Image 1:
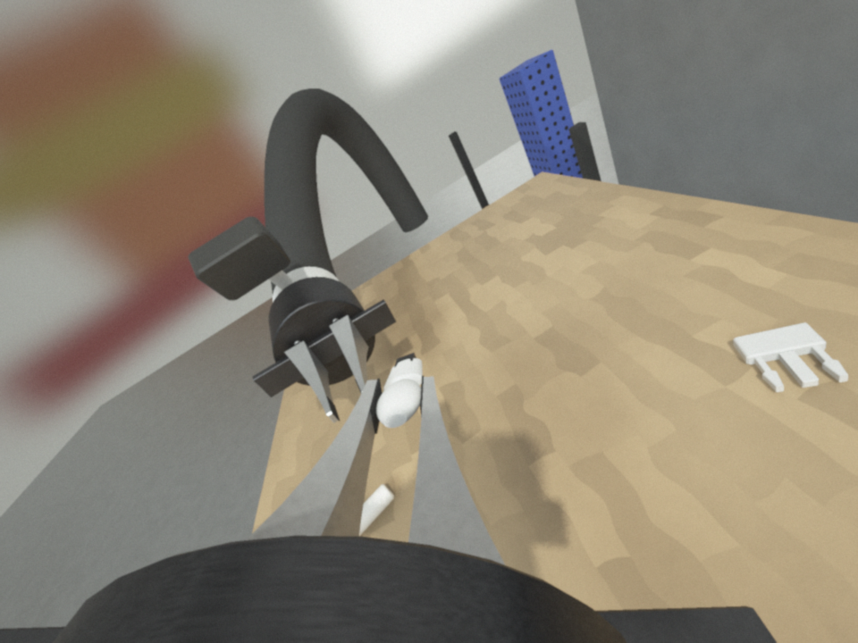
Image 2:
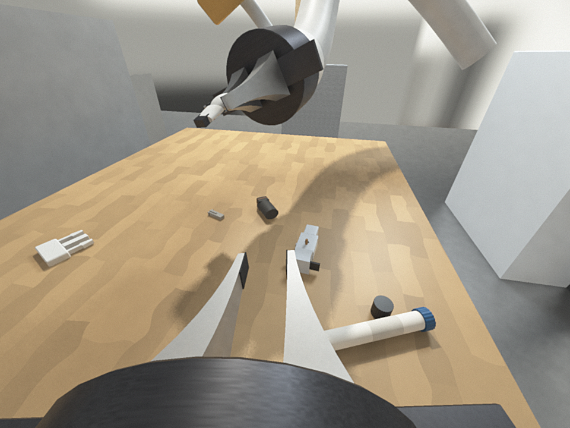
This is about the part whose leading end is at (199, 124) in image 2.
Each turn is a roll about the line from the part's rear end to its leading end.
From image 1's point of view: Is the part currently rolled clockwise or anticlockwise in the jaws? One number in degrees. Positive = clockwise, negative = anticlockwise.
-18
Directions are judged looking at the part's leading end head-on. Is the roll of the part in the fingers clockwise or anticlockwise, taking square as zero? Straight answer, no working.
Clockwise
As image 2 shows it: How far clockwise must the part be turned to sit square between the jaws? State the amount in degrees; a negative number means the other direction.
-18
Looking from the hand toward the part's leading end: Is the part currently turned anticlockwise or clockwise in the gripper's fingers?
Anticlockwise
